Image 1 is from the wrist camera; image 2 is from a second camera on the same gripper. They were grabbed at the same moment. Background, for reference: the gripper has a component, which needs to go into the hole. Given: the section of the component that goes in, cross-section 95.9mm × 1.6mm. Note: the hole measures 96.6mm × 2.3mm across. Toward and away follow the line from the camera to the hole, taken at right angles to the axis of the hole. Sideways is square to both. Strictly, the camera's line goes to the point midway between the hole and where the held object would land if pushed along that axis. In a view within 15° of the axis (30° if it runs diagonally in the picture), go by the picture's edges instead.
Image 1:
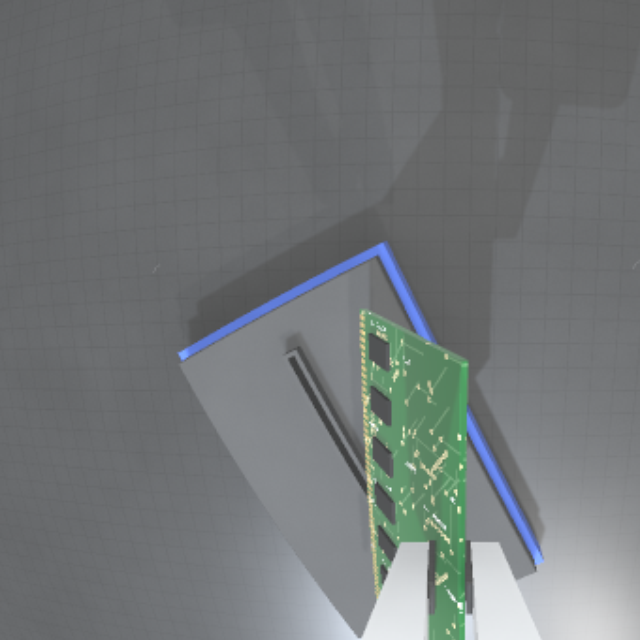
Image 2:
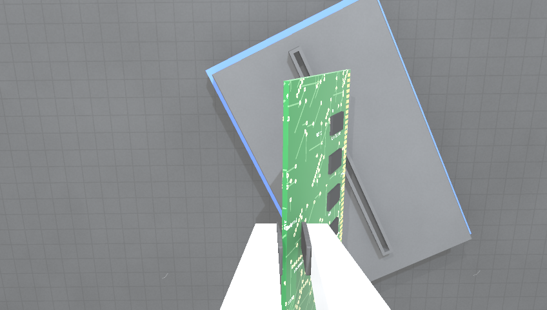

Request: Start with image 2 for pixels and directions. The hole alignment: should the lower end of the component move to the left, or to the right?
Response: right
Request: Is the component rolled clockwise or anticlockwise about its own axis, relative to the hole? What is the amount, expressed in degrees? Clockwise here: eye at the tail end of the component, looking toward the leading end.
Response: clockwise, 26 degrees
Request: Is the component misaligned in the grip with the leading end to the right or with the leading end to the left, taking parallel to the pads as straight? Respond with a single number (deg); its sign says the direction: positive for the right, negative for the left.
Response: +27
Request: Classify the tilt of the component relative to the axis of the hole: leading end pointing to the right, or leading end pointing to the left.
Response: right
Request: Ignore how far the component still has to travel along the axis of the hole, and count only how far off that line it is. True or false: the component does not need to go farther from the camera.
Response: True
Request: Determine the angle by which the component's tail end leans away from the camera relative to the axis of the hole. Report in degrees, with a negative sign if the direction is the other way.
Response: -15
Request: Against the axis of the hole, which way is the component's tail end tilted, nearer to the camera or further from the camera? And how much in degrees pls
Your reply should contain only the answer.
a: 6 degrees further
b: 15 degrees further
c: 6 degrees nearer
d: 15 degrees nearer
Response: d
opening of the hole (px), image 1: (368, 492)
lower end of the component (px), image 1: (368, 471)
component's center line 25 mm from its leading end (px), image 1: (400, 509)
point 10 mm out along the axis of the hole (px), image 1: (364, 508)
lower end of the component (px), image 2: (342, 188)
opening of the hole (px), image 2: (344, 158)
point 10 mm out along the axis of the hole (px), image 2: (349, 164)
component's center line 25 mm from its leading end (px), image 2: (322, 209)
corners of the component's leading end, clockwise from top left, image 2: (346, 75), (350, 76), (339, 286), (336, 285)
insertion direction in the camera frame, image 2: [0.00, -0.25, 0.97]
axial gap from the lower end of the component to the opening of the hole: 7.0 mm
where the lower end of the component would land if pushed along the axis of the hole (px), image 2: (339, 182)
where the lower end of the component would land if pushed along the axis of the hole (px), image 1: (371, 461)
